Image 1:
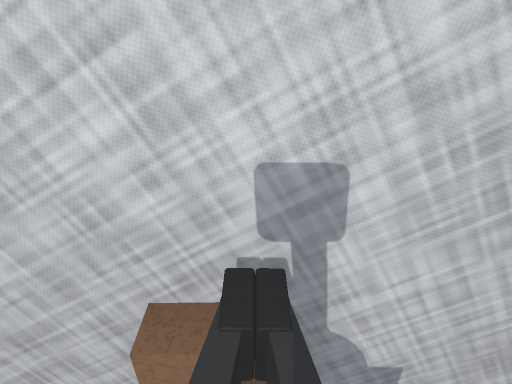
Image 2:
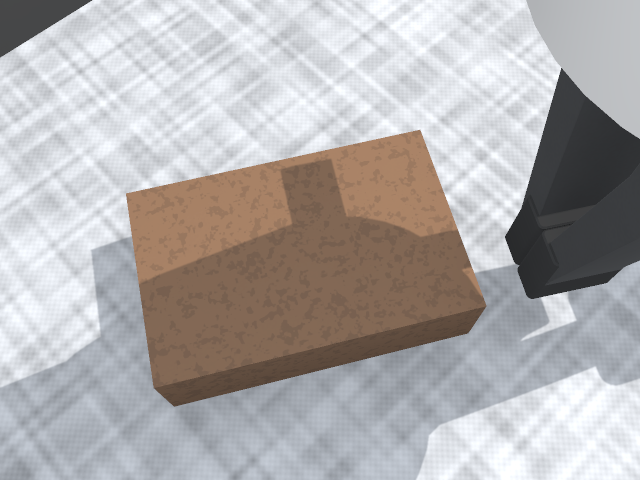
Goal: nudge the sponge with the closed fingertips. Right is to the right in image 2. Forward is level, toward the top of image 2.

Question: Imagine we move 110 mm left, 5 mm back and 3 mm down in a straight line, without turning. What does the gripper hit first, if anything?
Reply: The sponge
